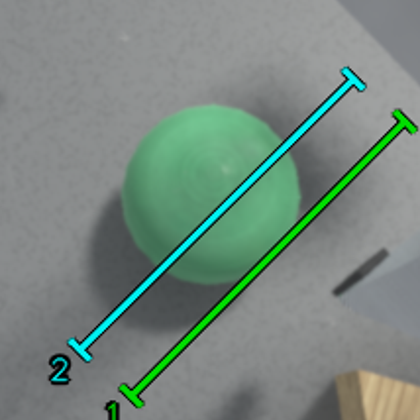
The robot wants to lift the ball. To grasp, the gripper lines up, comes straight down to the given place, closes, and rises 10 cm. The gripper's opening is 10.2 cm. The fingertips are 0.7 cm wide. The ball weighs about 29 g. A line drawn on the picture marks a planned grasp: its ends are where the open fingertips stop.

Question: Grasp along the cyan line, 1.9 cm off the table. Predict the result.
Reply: It's held firmly, and lifts cleanly.
